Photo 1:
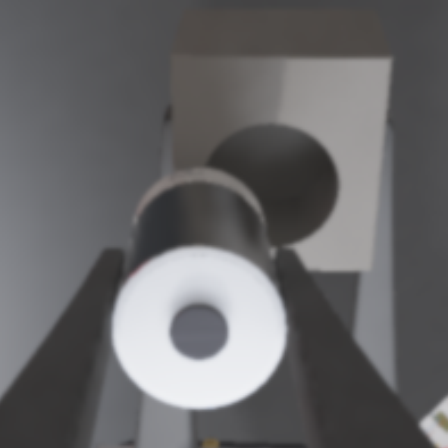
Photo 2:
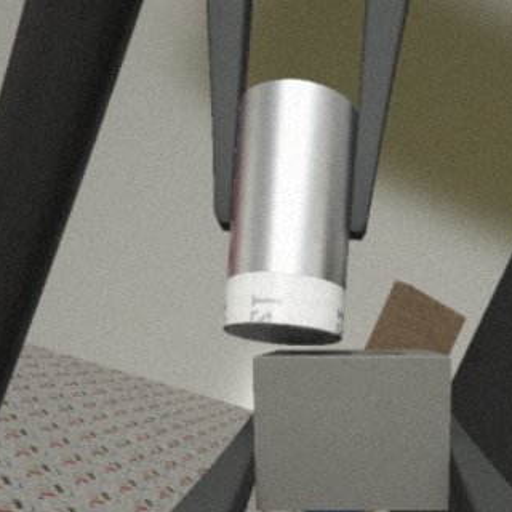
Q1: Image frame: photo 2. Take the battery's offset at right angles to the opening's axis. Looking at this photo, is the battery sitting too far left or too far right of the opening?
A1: It's sitting too far left.
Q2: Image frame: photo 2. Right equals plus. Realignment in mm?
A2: 14.3 mm
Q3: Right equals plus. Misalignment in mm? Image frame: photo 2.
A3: -14.3 mm
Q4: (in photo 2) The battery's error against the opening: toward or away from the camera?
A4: Toward
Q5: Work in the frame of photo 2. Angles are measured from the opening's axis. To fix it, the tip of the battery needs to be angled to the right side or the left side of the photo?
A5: It needs to be angled to the right side.
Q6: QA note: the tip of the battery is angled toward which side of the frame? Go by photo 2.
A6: Left
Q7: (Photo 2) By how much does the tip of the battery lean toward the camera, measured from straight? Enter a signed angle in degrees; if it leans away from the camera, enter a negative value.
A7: 11°
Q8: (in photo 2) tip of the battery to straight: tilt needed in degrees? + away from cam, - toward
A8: +11°
